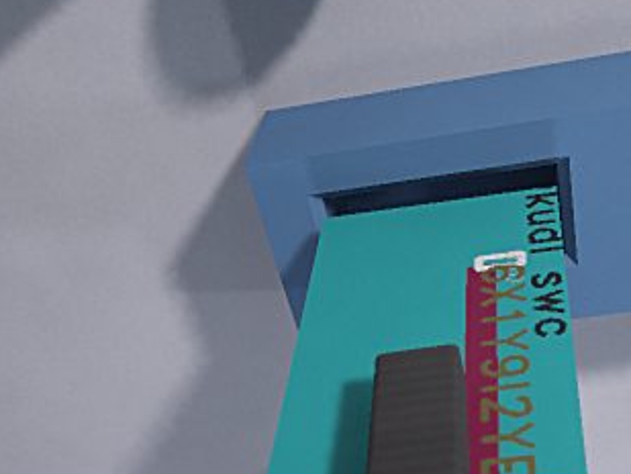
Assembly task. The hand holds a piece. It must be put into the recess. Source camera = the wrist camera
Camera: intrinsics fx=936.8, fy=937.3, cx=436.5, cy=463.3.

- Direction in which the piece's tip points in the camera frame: [0.03, -0.71, 0.70]
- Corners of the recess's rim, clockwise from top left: (321, 204), (558, 168), (566, 258), (344, 289)

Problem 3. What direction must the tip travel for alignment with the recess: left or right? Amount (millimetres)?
Left, 0.1 mm

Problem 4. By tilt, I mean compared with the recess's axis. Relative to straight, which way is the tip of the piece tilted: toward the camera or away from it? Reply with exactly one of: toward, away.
toward

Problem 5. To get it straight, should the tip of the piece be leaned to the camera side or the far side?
Lean it 2° to the far side.
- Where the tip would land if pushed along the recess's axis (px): (446, 233)
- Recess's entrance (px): (445, 231)
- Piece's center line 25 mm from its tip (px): (441, 329)

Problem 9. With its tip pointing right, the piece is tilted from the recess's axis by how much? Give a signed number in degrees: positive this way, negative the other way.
+1
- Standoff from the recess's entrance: 3.0 mm
